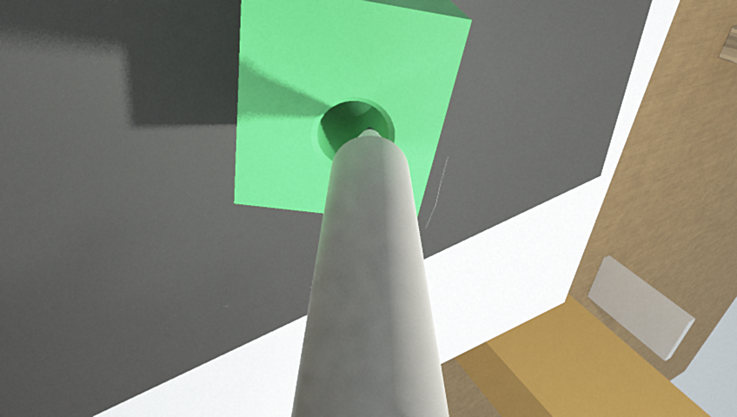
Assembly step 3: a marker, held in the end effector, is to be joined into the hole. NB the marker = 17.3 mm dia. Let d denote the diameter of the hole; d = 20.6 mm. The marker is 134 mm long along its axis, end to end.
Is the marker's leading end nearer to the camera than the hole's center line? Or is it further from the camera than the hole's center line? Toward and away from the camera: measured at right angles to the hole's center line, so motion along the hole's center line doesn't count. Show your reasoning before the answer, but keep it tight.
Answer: Leading end at [369, 129], hole at [353, 137]
Gap along the axis ≈ 7.0 mm
Pushed straight in, it lands at [368, 119]
Its miss has a component of 15.7 px nearer to the camera
Scale that way ≈ 3.3 px/mm
Offset = 15.7 / 3.3 = 4.8 mm
Answer: nearer

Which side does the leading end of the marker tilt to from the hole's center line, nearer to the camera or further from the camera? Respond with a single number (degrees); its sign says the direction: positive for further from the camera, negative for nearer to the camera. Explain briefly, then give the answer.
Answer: If it were straight, the marker would be seen about 24° from end-on
It's seen about 21° from end-on
Its rear end leans 24 - 21 = 3° nearer to the camera, so its leading end points further from the camera
Answer: 3

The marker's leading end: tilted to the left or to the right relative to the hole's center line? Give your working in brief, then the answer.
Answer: Leading end at [369, 129]
50 mm back along its center line: [369, 230]
If it were straight, that would be at [389, 242]
The difference has a component of 17.6 px to the left
At about 5.55 px/mm, that's 17.6 / 5.55 = 3.2 mm
Its rear end leans asin(3.2 / 50) = 4° that way, so its leading end points to the right
Answer: right

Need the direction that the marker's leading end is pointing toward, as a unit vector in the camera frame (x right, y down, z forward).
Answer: [0.00, -0.51, 0.86]

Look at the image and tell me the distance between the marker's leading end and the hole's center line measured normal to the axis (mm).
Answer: 6.8 mm
